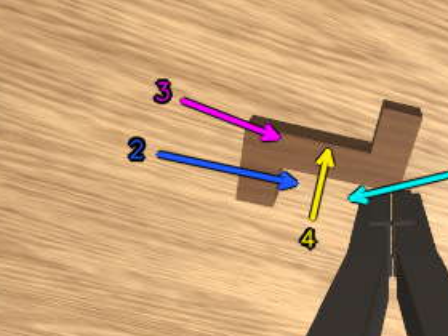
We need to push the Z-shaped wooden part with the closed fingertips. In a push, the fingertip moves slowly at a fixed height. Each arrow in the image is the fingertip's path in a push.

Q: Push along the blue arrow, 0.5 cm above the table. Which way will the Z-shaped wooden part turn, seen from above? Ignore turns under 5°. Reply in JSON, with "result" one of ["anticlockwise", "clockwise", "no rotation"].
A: {"result": "anticlockwise"}
